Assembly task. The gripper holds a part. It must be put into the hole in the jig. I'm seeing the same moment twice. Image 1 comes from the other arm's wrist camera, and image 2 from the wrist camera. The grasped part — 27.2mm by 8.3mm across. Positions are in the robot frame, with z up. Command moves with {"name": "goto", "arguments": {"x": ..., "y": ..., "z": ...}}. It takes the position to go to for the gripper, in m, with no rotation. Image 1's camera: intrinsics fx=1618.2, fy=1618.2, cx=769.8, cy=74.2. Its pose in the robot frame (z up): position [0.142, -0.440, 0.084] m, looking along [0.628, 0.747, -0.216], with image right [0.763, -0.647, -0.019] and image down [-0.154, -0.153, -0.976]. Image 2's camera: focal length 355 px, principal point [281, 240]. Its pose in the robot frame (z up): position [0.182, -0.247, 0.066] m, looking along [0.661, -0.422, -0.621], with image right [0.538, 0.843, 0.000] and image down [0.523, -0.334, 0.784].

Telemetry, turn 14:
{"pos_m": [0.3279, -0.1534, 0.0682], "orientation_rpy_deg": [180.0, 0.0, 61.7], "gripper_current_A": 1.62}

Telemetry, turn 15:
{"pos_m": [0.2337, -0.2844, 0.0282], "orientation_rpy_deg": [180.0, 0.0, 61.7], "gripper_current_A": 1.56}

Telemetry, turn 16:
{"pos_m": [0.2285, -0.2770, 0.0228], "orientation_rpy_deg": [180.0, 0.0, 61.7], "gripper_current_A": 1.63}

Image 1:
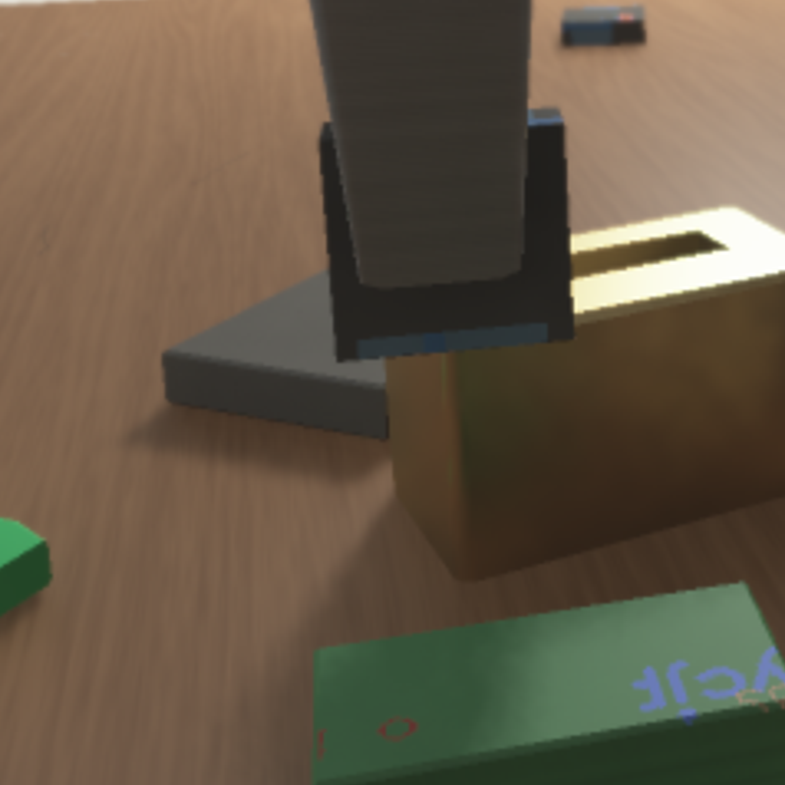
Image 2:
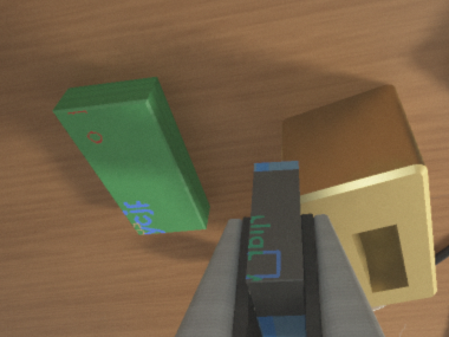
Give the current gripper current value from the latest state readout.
1.63 A
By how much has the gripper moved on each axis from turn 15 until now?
[-0.0052, 0.0074, -0.0054]
